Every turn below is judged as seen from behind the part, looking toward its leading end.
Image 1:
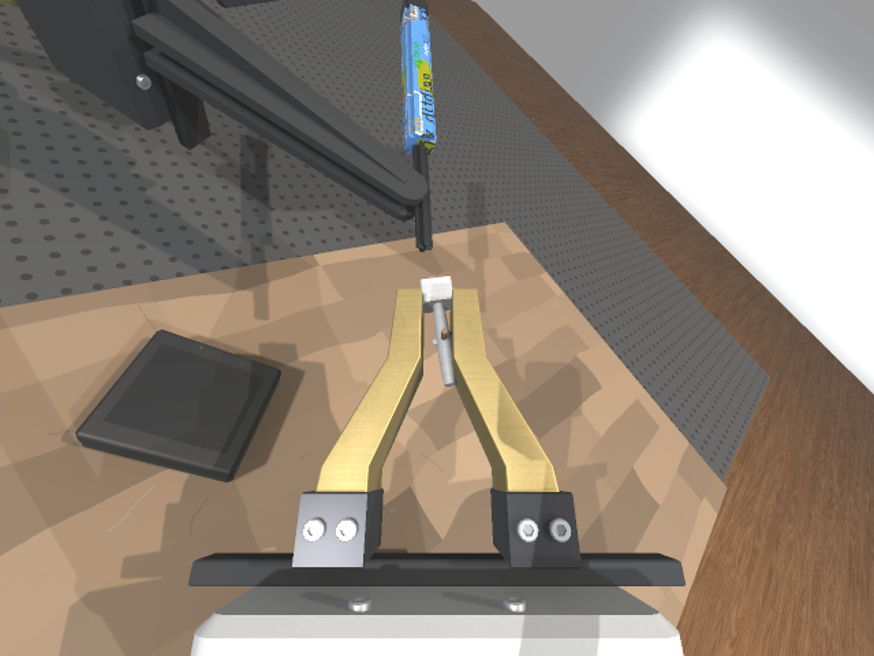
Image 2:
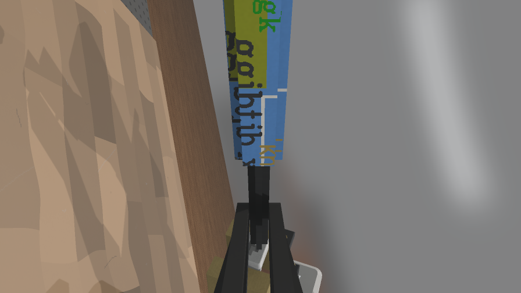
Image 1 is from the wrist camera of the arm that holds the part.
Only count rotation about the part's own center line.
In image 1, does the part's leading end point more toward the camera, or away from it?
away
